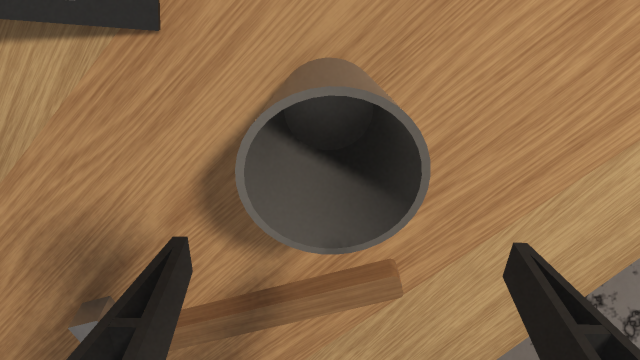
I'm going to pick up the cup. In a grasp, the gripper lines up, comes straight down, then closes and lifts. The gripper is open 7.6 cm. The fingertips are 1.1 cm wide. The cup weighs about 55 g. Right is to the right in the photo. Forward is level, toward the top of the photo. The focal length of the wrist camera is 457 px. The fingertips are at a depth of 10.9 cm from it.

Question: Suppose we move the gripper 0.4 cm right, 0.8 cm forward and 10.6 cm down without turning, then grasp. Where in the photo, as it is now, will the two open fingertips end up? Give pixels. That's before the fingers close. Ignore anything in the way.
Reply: [256, 76] and [433, 81]

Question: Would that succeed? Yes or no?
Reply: No
